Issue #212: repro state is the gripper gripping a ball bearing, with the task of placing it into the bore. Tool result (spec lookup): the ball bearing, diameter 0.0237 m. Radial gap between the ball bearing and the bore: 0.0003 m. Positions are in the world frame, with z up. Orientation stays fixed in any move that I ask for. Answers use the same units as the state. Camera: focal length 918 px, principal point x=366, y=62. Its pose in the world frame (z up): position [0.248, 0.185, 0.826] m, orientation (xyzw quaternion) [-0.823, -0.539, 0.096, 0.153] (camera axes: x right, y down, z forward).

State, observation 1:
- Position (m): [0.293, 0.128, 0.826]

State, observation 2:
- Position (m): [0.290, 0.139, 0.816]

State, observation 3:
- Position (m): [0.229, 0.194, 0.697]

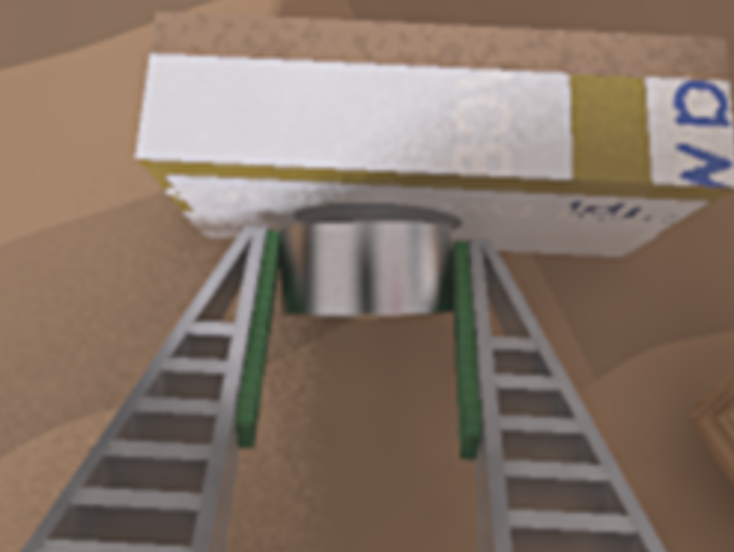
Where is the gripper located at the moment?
[0.229, 0.194, 0.697]
